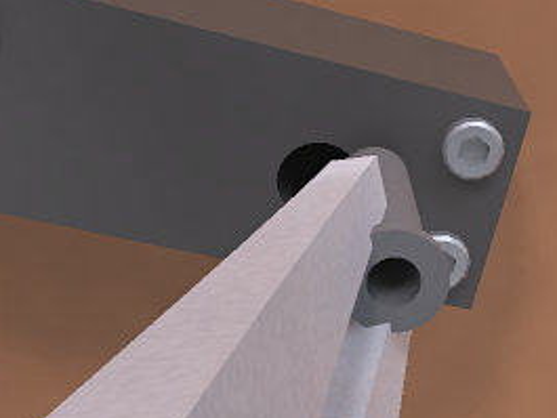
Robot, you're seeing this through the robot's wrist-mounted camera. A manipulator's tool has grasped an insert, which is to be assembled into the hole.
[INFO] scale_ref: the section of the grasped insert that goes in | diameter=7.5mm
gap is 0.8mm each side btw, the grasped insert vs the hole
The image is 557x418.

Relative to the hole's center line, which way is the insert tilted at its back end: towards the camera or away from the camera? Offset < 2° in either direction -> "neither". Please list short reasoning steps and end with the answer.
If it were straight, the insert would be seen about 19° from end-on
It's seen about 19° from end-on
Its back end leans 19 - 19 = 0°
Answer: neither
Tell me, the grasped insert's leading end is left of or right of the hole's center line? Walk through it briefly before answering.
Tip at (373, 179), hole at (318, 181)
Gap along the axis ≈ 3.3 mm
Pushed straight in, it lands at (372, 170)
Its miss has a component of 54.3 px right
Scale that way ≈ 9.17 px/mm
Offset = 54.3 / 9.17 = 5.9 mm
Answer: Right
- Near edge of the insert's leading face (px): (369, 147)
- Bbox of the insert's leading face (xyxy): [339, 147, 408, 211]
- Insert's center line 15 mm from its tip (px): (383, 227)
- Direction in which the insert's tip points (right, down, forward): [-0.21, -0.36, 0.91]
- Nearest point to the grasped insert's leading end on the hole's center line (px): (319, 191)
